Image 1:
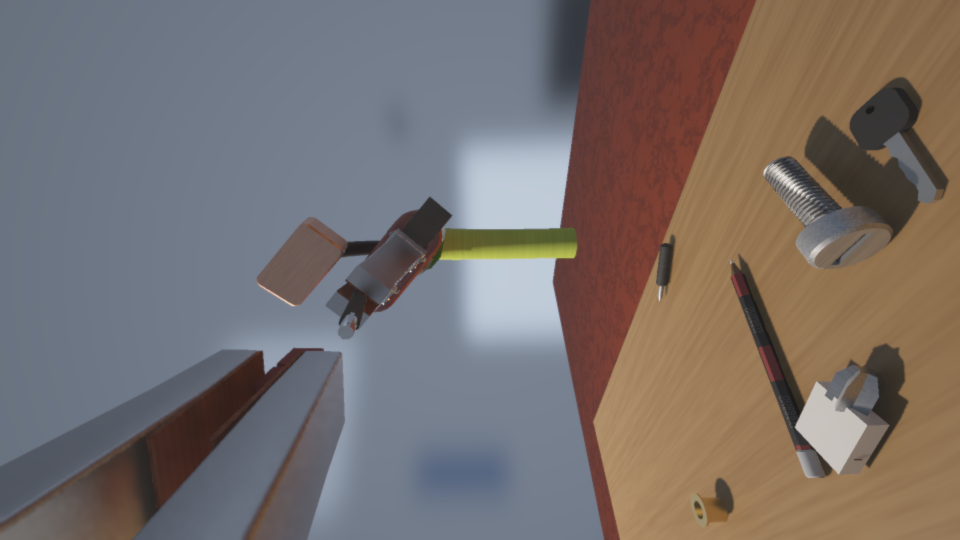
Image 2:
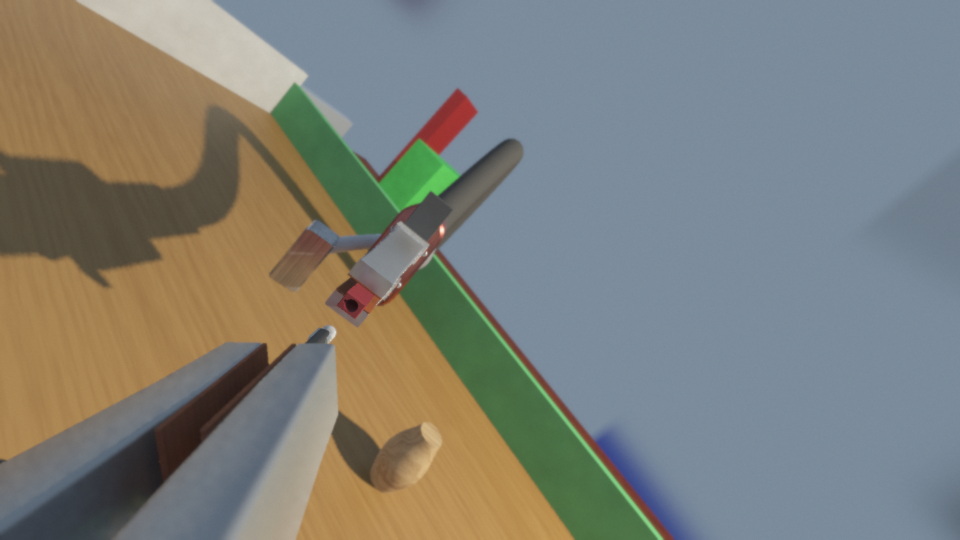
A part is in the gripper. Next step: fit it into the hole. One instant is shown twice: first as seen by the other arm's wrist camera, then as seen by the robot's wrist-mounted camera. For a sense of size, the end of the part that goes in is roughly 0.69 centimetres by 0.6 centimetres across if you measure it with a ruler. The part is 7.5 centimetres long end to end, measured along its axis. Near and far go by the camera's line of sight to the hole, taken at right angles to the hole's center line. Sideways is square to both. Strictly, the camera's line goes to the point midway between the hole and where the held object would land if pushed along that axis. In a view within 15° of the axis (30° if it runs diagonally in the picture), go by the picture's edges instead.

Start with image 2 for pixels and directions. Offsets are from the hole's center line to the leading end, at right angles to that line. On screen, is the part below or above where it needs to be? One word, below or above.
below

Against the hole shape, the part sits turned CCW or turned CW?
CCW

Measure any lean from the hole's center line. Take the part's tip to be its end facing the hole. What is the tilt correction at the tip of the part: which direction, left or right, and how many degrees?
Right, 6°

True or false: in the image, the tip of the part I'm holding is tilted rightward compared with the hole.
False

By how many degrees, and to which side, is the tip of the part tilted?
6° to the left

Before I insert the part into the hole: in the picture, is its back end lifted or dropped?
Lifted

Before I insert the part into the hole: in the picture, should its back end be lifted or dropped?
Dropped

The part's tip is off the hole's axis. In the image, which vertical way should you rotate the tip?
Up

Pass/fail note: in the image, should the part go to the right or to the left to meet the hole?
To the right

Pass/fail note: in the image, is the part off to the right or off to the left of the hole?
Off to the left

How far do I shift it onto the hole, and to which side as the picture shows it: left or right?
1.0 mm to the right
